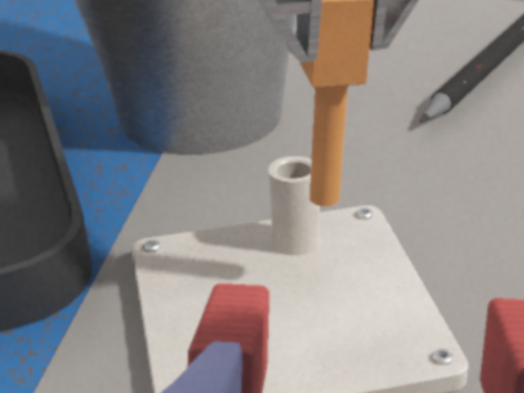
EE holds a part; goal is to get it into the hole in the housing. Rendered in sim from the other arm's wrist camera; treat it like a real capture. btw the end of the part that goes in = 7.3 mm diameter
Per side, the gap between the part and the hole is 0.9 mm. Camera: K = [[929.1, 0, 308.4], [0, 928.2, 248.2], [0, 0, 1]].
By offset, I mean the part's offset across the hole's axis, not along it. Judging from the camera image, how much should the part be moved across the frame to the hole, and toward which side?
7.5 mm toward the left
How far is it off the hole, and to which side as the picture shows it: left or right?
7.5 mm to the right
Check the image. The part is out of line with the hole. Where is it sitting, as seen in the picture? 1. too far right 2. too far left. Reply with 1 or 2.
1
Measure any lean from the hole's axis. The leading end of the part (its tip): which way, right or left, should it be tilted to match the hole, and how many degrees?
Right, 4°
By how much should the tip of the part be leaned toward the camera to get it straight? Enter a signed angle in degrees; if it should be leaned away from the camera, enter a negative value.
2°
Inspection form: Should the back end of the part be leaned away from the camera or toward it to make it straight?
The back end should be leaned 2° away from the camera.
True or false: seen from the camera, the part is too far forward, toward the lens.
True
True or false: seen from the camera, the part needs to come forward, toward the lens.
False
